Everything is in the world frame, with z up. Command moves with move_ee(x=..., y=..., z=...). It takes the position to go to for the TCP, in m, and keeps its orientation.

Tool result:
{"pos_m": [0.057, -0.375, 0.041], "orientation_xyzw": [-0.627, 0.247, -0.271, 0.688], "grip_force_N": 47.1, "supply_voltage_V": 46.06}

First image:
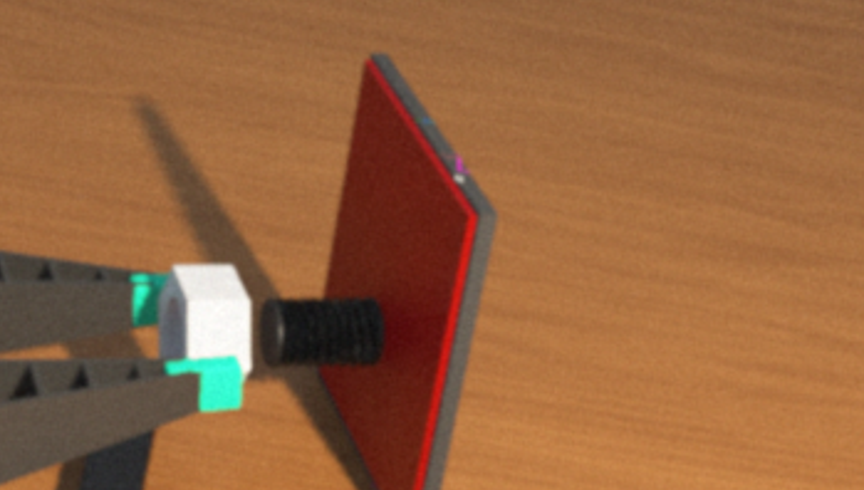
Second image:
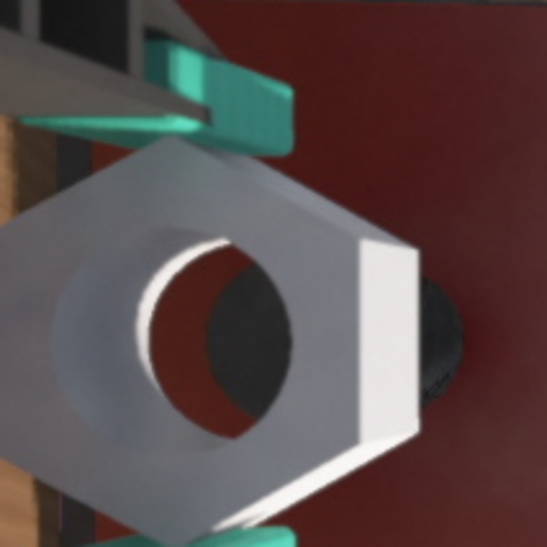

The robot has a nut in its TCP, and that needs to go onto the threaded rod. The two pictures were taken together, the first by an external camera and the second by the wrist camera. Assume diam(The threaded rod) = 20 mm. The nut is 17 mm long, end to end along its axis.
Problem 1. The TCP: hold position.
move_ee(x=0.057, y=-0.375, z=0.041)
